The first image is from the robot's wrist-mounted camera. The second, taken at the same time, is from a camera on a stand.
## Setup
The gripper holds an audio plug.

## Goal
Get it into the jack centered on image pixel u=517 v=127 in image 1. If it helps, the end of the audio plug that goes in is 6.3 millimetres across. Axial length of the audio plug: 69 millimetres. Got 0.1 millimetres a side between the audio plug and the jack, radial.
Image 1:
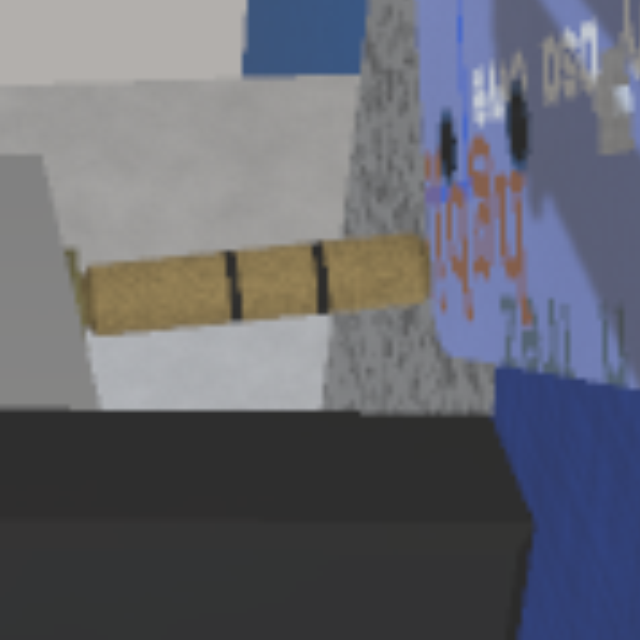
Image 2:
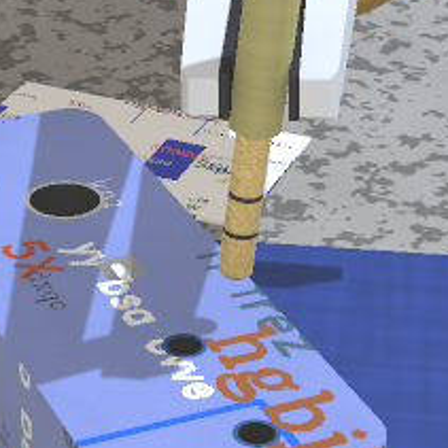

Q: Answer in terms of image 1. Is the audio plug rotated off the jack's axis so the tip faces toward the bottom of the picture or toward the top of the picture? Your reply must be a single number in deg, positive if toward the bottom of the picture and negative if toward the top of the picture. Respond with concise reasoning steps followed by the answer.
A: Tip at (428, 266)
20 mm back along its center line: (197, 290)
If it were straight, that would be at (196, 274)
The difference has a component of 16.4 px toward the bottom of the picture
At about 11.5 px/mm, that's 16.4 / 11.5 = 1.4 mm
Its back end leans asin(1.4 / 20) = 4° that way, so its tip points toward the top of the picture
Answer: -4
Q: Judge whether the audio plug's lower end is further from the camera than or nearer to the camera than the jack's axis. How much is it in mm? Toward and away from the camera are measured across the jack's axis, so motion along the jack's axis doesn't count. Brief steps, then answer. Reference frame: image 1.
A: Image 1: tip at (428, 266), jack at (517, 127)
Image 2: tip at (234, 274), jack at (184, 345)
Let g be the gap along the axis, d the offset away from image 1's camera, and s the offset downward in image 1
s ≈ 12.1 mm
In image 1 it looks 8.0 mm out along the axis: 0.97 g + 0.23 d - 0.01 s = 8.0
In image 2 it looks 13.4 mm out along the axis: 0.85 g - 0.49 d + 0.21 s = 13.4
Solving: g = 9.7 mm, d = -5.4 mm
Answer: Nearer, 5.4 mm
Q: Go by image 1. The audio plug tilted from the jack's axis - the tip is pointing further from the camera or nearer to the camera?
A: Nearer
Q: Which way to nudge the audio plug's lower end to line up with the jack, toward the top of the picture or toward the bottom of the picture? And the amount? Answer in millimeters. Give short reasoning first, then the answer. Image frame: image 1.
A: Tip at (428, 266), jack at (517, 127)
Gap along the axis ≈ 9.7 mm
Pushed straight in, it lands at (540, 263)
Its miss has a component of 136.4 px toward the bottom of the picture
Scale that way ≈ 11.31 px/mm
Offset = 136.4 / 11.31 = 12.1 mm
Answer: Up, 12.1 mm
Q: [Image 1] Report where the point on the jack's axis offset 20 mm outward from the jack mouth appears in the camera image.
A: (293, 134)
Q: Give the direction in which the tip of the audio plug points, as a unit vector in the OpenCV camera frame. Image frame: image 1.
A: [0.99, -0.11, -0.04]
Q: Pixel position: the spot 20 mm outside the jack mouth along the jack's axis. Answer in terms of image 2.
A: (187, 250)
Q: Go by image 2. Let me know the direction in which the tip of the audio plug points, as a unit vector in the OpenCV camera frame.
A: [-0.10, 0.79, 0.60]
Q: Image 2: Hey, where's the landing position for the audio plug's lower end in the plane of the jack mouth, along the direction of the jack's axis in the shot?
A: (232, 318)
